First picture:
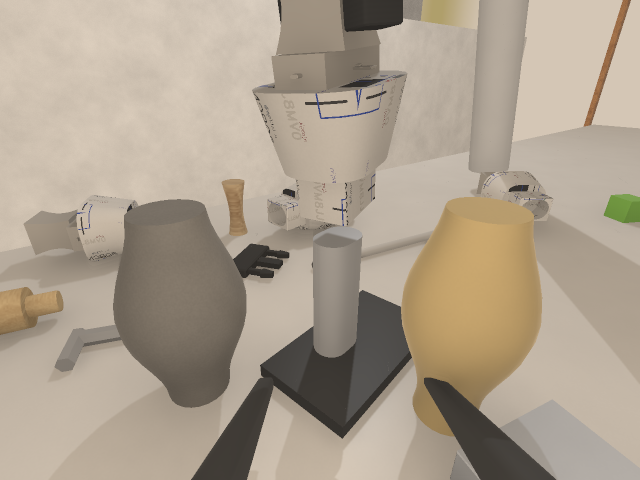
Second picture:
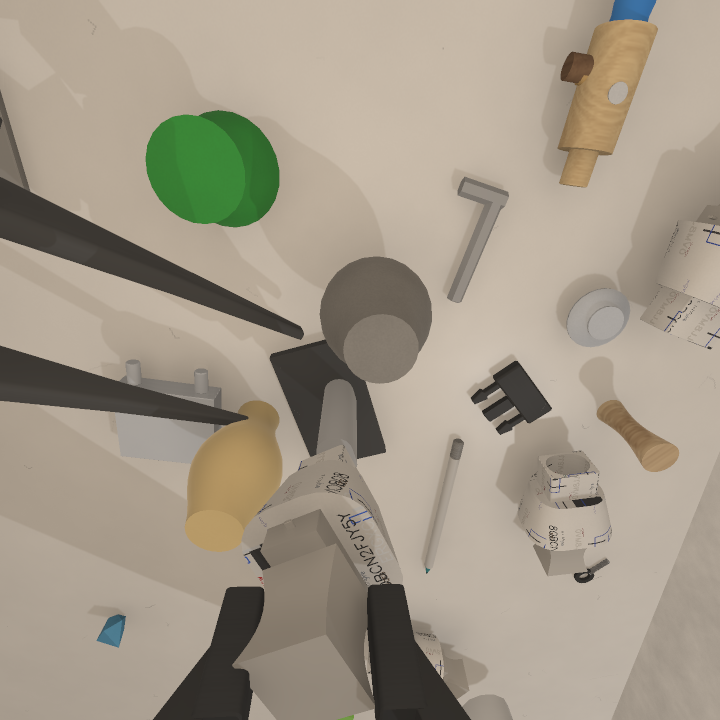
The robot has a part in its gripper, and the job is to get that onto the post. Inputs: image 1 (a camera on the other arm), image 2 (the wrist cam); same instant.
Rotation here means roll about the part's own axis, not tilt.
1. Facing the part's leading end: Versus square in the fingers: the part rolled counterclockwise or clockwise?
Clockwise
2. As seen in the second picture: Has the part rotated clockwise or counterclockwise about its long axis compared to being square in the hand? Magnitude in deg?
Counterclockwise, 29°
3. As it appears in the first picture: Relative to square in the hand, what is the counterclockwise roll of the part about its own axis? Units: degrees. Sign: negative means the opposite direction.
29
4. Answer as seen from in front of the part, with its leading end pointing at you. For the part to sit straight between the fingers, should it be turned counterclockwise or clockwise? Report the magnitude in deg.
Counterclockwise, 29°
